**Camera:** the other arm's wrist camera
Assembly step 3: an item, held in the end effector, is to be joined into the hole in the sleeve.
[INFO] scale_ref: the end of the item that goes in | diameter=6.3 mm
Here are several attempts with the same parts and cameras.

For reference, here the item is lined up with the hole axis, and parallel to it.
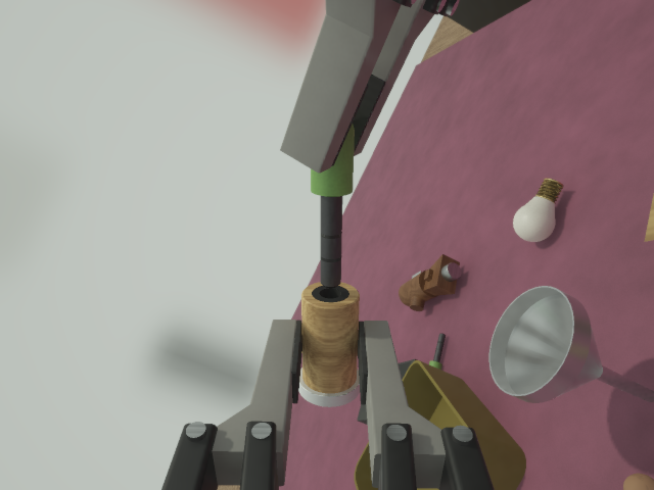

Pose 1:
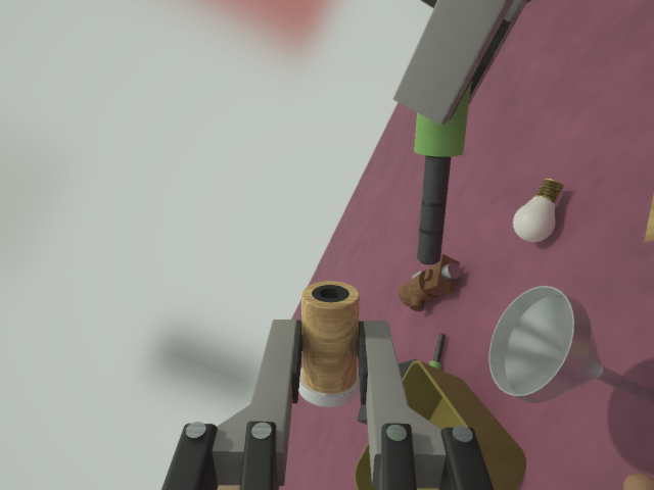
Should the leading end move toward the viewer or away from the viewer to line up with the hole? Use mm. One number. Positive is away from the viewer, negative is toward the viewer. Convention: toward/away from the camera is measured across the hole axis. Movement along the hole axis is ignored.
10.1

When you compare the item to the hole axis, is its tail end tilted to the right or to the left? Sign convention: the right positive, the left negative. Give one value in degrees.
0

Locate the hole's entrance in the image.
[330, 293]

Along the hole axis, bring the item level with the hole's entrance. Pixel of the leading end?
[423, 315]

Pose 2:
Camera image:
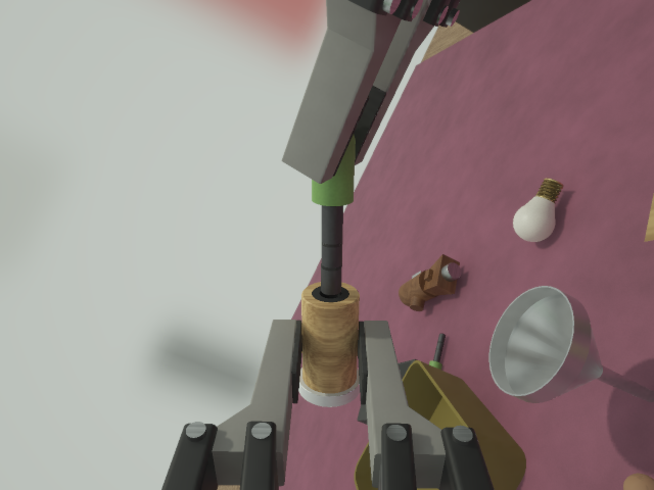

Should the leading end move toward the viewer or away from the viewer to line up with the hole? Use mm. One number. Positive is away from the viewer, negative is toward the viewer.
0.1

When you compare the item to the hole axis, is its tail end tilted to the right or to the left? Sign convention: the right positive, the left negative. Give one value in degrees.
0

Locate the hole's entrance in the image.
[330, 293]

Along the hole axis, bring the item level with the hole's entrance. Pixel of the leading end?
[331, 293]

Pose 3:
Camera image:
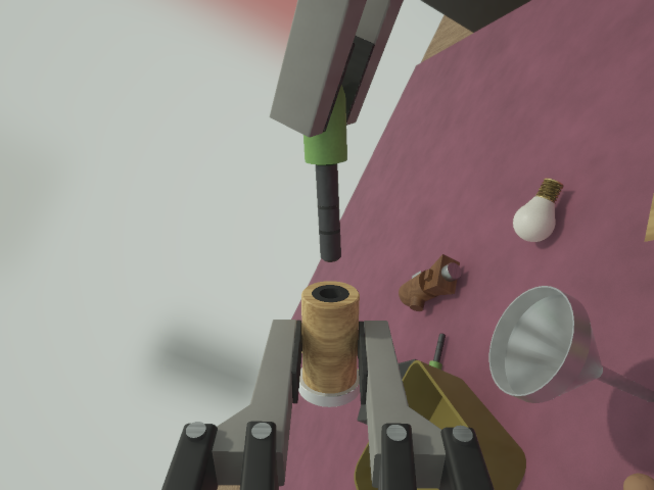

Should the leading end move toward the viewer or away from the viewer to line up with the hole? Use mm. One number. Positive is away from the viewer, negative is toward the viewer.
0.1

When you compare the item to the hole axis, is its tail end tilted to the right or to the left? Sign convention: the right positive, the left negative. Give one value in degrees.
-3

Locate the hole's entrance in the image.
[330, 293]

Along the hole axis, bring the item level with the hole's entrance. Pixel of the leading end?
[330, 293]

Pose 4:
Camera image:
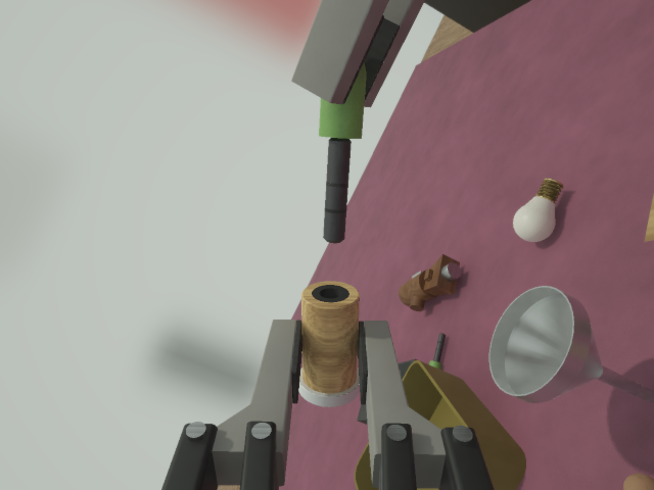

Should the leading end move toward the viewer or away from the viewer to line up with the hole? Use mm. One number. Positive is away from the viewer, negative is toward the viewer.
1.4

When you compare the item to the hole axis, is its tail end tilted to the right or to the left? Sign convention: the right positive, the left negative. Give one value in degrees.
3

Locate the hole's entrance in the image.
[330, 293]

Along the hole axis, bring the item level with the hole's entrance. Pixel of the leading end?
[332, 295]

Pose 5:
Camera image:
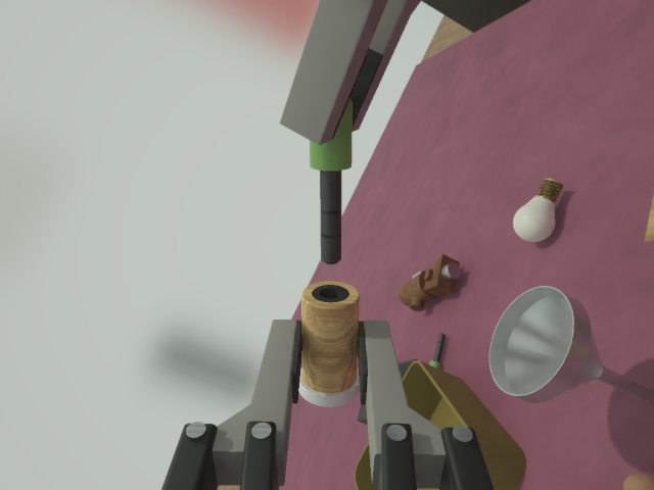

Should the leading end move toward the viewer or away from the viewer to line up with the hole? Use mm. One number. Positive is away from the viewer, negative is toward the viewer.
-3.4

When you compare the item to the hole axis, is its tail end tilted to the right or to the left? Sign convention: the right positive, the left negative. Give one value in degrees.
-1

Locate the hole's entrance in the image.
[330, 293]

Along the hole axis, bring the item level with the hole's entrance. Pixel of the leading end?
[330, 288]
